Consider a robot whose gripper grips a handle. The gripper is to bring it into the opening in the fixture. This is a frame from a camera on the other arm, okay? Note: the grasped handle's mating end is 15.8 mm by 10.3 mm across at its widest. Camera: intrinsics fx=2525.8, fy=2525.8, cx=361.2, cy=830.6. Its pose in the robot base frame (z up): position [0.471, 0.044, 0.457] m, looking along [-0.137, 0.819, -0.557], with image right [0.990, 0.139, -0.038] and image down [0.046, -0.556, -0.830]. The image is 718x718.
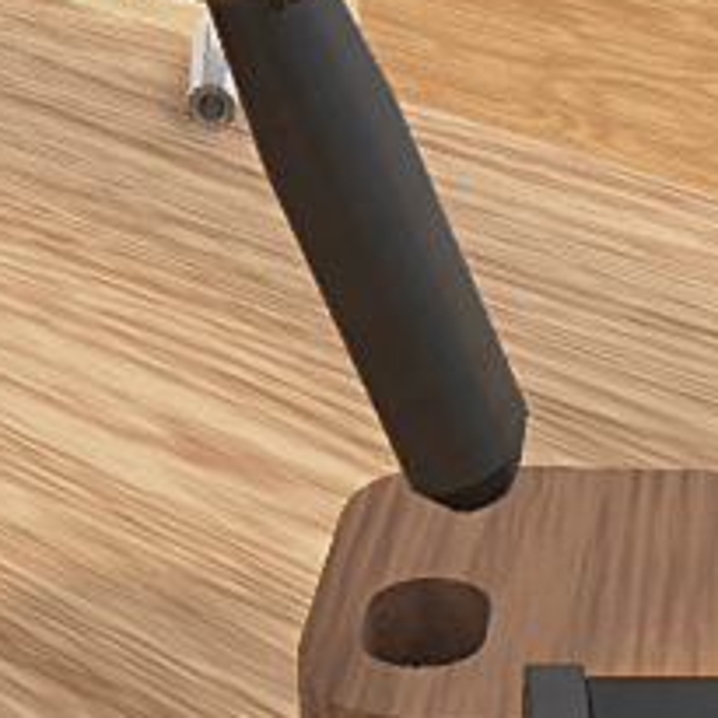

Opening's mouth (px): [425, 621]
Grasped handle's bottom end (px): [485, 484]
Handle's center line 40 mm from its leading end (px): [307, 80]
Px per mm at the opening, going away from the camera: 5.2
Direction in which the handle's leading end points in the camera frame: [0.39, 0.76, 0.51]

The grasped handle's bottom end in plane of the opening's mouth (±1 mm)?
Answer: No
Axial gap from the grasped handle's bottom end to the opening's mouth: 0.014 m
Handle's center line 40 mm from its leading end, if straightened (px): [479, 42]
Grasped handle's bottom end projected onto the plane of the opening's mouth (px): [486, 616]

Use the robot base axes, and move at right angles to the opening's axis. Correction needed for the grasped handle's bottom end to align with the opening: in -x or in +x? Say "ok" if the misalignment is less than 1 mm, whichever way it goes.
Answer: -x

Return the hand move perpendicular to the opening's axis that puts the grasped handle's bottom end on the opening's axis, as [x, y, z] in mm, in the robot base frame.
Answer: [-5.6, -1.4, 0.0]

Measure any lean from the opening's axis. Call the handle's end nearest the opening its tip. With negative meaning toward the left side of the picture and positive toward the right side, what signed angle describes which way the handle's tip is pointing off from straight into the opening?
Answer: +20.9°

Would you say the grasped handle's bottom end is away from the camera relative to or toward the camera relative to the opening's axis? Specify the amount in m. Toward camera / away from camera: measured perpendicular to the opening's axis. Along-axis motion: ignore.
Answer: Away, 0.001 m

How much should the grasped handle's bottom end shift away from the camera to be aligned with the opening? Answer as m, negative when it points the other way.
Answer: -0.001

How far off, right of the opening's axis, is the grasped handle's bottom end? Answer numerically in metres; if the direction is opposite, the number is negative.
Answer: 0.006

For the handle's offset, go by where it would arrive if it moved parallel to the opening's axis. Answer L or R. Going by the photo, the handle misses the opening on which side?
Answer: R

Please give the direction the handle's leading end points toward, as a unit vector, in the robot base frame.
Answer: [0.35, 0.05, -0.93]

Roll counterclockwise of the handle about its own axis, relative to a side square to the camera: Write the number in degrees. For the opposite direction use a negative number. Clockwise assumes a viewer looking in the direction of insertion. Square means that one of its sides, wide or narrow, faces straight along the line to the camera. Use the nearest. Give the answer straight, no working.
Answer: -24.8

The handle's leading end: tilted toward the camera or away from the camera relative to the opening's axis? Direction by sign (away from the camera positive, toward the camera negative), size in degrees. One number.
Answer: 0.5

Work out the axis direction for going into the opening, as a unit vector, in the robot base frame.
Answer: [0.00, 0.00, -1.00]

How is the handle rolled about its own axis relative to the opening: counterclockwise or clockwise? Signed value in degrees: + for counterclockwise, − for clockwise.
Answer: -8.7

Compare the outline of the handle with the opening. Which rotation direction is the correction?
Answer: Counterclockwise
